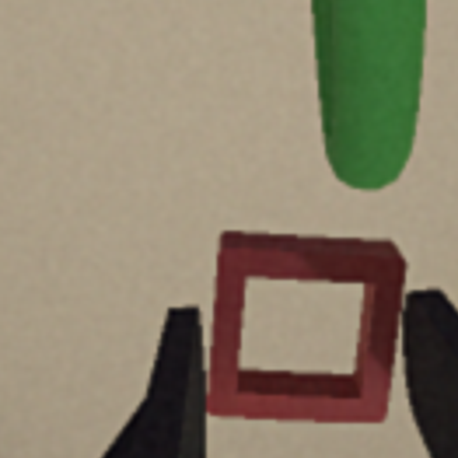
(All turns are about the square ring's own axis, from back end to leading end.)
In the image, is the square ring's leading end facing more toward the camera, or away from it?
Away
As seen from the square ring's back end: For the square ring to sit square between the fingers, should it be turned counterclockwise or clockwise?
Counterclockwise
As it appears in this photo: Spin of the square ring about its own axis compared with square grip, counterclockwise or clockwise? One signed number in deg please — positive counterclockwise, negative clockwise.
-8
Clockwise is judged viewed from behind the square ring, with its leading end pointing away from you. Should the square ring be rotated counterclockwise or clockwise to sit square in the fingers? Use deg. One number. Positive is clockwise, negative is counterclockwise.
-8
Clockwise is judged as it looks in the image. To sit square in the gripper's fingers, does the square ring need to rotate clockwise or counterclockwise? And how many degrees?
Counterclockwise, 8°
